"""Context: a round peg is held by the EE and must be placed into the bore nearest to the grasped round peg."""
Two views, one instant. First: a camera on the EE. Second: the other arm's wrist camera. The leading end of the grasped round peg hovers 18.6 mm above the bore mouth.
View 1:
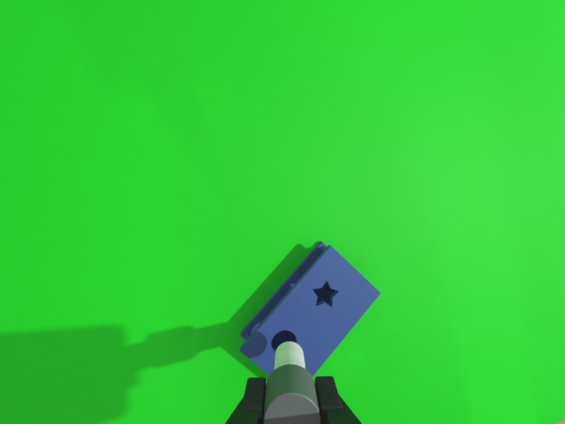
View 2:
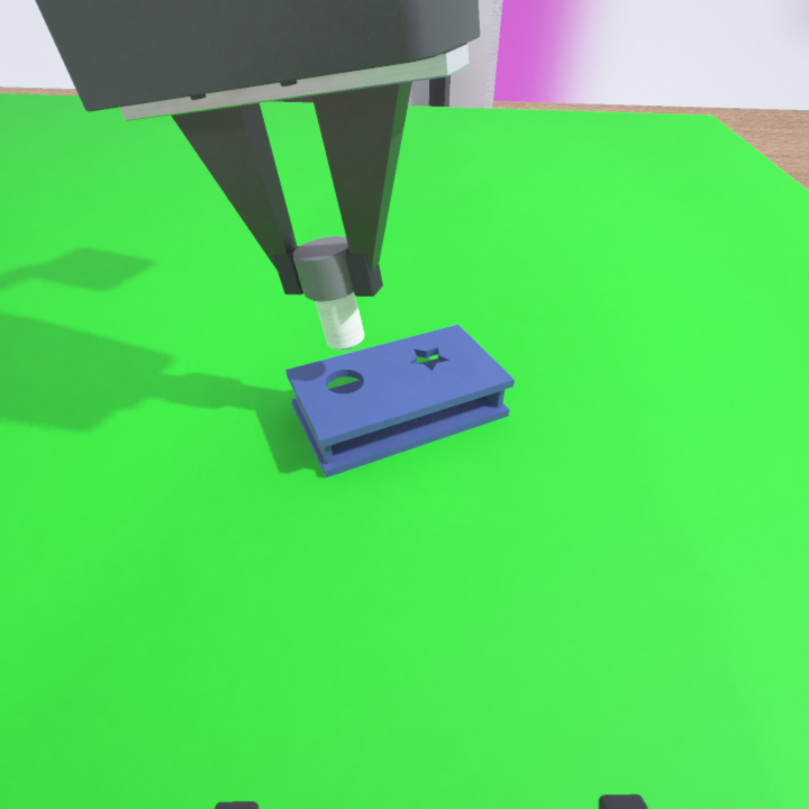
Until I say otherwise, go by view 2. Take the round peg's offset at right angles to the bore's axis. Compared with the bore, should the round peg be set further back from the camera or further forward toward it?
Further forward
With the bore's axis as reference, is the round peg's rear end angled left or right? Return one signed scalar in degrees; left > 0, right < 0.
8
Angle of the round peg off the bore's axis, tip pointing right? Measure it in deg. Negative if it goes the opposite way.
8
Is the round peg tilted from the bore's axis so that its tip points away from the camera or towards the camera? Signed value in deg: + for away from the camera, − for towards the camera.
-5
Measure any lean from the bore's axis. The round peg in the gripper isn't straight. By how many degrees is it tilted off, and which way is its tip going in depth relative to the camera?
5°, tip toward the camera
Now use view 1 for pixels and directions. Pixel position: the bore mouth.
(284, 343)
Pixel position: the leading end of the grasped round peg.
(289, 353)
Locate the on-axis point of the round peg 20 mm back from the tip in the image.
(290, 378)
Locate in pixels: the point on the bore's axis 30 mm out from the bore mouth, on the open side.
(293, 375)
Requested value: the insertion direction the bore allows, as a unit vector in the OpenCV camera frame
[-0.15, -0.01, 0.99]
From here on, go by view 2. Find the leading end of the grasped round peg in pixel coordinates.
(346, 342)
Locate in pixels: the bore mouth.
(344, 381)
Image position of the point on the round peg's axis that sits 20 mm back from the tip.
(336, 302)
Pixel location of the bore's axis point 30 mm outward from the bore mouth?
(339, 326)
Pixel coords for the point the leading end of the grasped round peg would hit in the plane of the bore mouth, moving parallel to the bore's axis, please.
(349, 375)
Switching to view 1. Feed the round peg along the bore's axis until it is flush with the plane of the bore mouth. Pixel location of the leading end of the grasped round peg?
(284, 336)
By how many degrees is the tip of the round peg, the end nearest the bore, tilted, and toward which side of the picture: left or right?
9° to the right
